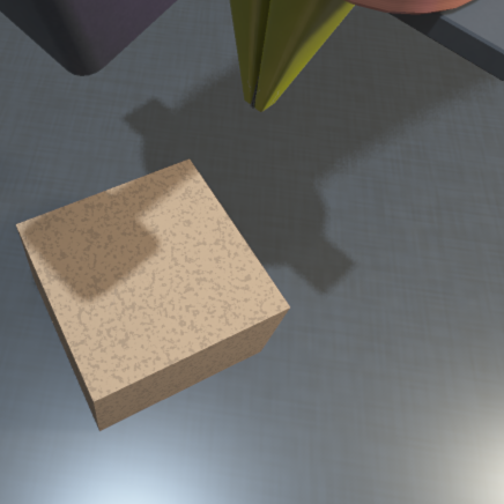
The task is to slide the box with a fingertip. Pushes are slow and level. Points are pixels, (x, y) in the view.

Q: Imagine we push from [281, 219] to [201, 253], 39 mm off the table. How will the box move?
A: It slides along with almost no turn.
